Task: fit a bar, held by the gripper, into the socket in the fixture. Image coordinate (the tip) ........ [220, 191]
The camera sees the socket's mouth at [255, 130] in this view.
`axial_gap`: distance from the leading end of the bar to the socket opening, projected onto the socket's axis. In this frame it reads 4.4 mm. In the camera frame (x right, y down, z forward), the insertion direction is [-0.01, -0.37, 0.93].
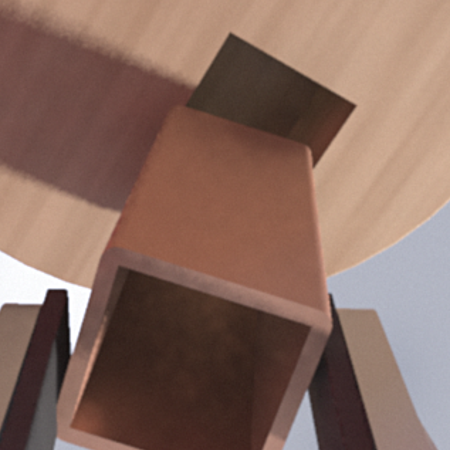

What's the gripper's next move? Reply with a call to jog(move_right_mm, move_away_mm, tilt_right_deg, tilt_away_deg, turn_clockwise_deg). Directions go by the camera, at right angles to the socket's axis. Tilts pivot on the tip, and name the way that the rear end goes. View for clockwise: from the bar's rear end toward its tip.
jog(6.0, -6.4, 5, 4, 14)
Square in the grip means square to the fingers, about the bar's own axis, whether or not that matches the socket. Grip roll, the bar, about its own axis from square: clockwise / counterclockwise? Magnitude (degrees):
15.8° clockwise
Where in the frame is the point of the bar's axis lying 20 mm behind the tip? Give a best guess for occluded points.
[209, 251]
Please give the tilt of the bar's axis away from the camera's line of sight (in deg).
20.6
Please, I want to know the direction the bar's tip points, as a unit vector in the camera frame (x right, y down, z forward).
[0.09, -0.31, 0.95]
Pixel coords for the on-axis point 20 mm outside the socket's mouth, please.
[267, 188]
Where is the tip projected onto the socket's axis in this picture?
[257, 142]
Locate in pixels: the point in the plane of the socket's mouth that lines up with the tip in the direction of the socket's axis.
[219, 178]
